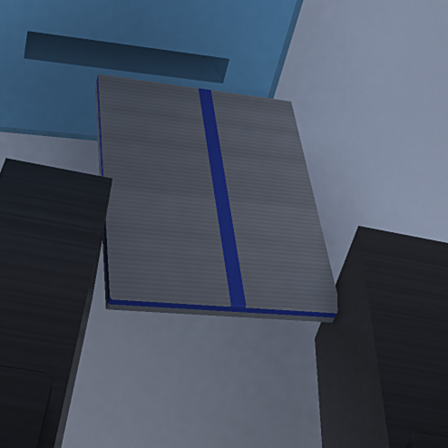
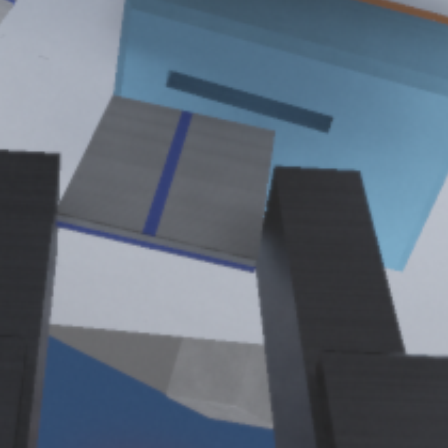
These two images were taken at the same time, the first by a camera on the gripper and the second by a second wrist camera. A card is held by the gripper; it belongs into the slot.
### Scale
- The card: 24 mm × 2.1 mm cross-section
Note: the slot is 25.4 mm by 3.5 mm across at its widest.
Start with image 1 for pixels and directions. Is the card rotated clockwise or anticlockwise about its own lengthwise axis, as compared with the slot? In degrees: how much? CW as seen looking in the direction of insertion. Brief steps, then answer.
Across its leading end, its midline runs from (96, 79) to (288, 106)
Matched to the slot, that would run from (97, 77) to (287, 108)
So it's rolled about 1° anticlockwise
=> 1 degree anticlockwise

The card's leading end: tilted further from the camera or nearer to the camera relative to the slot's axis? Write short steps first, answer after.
If it were straight, the card would be seen about 31° from end-on
It's seen about 43° from end-on
Its back end leans 43 - 31 = 12° further from the camera, so its leading end points nearer to the camera
=> Nearer

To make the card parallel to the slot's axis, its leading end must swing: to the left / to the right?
Left

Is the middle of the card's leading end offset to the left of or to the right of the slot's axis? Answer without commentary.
Right

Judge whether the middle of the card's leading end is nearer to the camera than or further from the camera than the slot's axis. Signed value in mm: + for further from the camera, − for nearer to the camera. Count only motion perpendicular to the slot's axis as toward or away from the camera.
4.2
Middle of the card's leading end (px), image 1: (195, 93)
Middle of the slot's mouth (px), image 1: (130, 58)
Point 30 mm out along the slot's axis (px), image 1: (186, 188)
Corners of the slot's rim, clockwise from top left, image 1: (27, 30), (229, 58), (222, 83), (23, 58)
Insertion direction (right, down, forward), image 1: [-0.30, -0.58, 0.76]
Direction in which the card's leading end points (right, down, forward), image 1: [-0.15, -0.78, 0.61]
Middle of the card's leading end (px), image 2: (192, 118)
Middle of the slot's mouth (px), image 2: (248, 101)
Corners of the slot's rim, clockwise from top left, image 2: (168, 69), (333, 116), (328, 133), (165, 86)
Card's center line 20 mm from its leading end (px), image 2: (170, 189)
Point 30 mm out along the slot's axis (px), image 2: (197, 253)
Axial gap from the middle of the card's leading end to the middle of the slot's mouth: 7.1 mm
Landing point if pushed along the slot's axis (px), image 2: (204, 87)
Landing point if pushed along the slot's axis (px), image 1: (182, 68)
